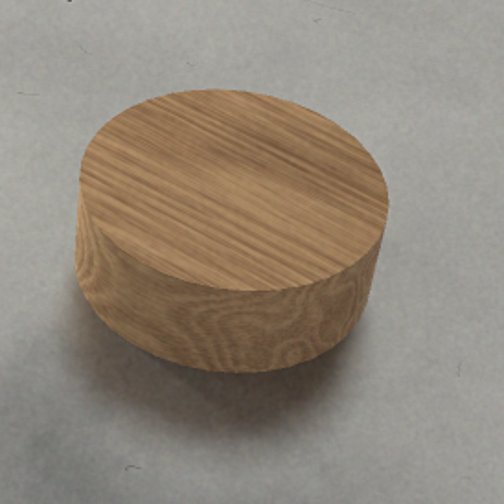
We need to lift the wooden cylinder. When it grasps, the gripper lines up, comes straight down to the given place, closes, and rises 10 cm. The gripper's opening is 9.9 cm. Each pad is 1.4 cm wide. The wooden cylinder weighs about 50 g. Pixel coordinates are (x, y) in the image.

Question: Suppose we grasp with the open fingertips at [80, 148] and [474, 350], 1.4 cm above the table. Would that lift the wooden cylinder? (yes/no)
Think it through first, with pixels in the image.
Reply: Way in: clear.
The fingers overlap it by 1.0 cm from their tips.
Width at the pads: 6.5 cm
Once gripped, the pads press on it head-on.
Weight: about 50 g
Center of mass: [227, 223], 0.2 cm horizontally from the middle of where it's gripped
The pads can hold that.
Answer: yes
